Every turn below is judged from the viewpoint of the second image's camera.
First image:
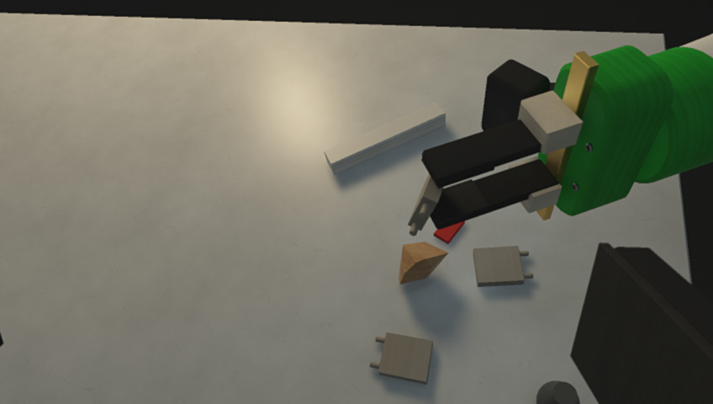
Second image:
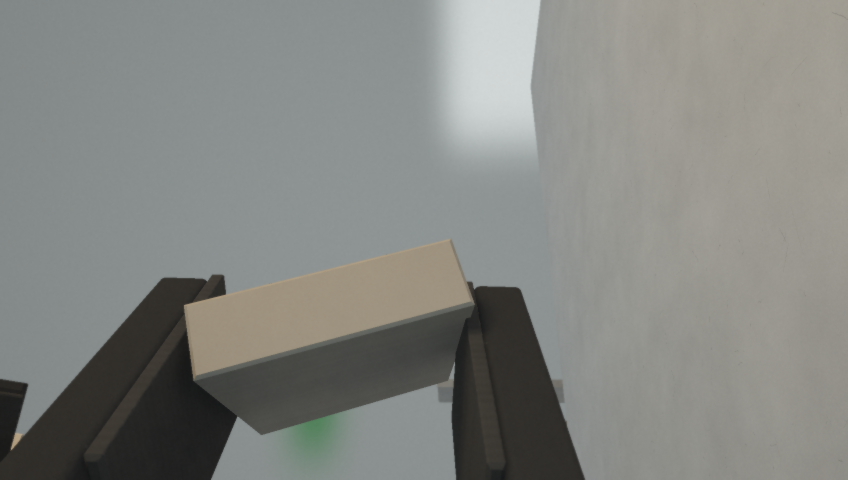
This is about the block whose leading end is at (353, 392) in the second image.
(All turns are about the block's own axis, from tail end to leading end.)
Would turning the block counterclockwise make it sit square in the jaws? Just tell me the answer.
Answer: no
